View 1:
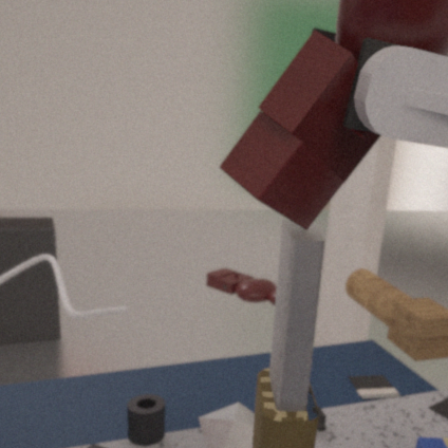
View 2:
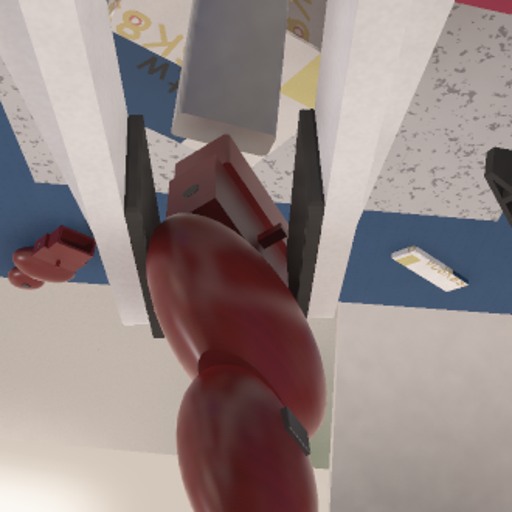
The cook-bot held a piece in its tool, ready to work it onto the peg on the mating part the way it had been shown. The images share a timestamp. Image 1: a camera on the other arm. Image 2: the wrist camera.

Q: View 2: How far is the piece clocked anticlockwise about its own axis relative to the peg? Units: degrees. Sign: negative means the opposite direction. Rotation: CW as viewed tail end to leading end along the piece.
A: -41.9
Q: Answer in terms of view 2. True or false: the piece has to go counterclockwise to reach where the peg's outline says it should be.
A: True.
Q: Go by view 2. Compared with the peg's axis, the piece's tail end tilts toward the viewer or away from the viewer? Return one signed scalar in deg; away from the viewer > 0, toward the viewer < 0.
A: -33.1
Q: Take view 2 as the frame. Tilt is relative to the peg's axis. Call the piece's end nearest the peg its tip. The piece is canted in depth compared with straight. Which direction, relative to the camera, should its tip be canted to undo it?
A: Toward the camera
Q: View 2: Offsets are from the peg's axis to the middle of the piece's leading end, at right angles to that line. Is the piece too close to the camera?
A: No.
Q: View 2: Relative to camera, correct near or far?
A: Near
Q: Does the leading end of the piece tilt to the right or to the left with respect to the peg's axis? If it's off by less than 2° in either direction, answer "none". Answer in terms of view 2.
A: Left
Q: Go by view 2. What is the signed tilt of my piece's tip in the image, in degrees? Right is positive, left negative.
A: -4.0°
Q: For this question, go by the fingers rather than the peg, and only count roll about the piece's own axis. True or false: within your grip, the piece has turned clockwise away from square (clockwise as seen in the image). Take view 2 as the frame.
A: False
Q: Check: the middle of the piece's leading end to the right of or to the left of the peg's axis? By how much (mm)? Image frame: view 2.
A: Right, 3 mm
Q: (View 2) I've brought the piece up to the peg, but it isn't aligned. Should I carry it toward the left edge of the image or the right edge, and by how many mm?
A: The left edge, 3 mm
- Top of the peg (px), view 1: (302, 229)
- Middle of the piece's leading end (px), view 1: (265, 201)
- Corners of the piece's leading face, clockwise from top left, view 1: (216, 166), (272, 201), (307, 231), (257, 200)
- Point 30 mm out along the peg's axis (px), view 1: (316, 93)
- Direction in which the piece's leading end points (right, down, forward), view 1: [-0.62, 0.77, 0.15]
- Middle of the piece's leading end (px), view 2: (233, 196)
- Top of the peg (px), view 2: (223, 135)
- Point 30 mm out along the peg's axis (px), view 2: (205, 274)
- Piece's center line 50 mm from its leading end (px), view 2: (242, 344)
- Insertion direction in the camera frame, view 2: [0.10, -0.91, 0.41]
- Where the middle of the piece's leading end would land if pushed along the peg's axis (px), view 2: (236, 167)
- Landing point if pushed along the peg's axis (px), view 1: (263, 232)
